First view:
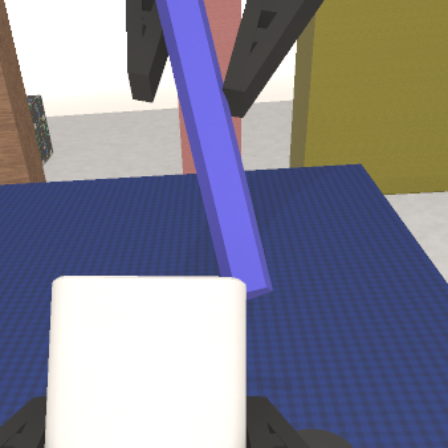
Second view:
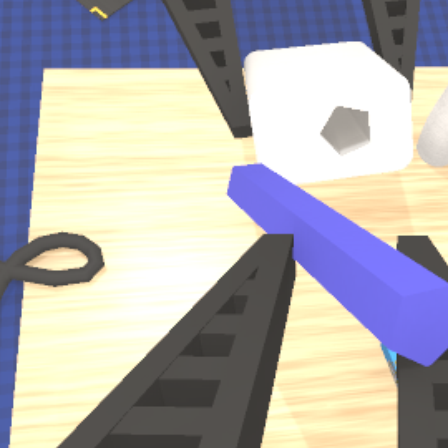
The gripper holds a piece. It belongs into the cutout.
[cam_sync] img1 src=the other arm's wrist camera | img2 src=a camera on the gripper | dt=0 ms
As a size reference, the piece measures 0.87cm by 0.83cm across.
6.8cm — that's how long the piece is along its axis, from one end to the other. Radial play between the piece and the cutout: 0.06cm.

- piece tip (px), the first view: [250, 295]
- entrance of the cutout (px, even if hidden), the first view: [138, 294]
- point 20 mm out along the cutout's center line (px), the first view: [141, 184]
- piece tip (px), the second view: [248, 184]
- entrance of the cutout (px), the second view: [347, 130]
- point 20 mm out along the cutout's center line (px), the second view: [367, 163]
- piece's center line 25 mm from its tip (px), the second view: [290, 217]
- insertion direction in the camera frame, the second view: [-0.21, -0.39, 0.90]
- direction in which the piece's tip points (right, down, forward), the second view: [-0.43, -0.25, 0.87]
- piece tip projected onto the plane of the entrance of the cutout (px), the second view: [248, 179]
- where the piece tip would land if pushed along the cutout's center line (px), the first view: [250, 308]
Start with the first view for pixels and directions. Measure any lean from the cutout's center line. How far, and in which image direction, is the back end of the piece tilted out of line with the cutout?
14° to the left
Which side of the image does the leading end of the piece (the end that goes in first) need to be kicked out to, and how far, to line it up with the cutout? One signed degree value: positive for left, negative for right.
14°
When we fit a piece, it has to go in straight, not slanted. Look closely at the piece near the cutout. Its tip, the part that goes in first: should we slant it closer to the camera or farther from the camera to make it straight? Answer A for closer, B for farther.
A
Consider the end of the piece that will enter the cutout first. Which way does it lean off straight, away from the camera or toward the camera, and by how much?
Away from the camera, 6°
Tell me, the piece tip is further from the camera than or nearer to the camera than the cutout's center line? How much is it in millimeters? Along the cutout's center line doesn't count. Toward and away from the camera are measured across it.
further, 7 mm
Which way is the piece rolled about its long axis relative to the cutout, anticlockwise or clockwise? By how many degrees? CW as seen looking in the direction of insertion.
anticlockwise, 14 deg
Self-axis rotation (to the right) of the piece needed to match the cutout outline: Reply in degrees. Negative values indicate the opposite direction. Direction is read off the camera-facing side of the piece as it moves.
-14
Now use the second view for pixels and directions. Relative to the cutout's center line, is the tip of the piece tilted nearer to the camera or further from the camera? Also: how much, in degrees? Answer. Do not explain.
further, 4 deg
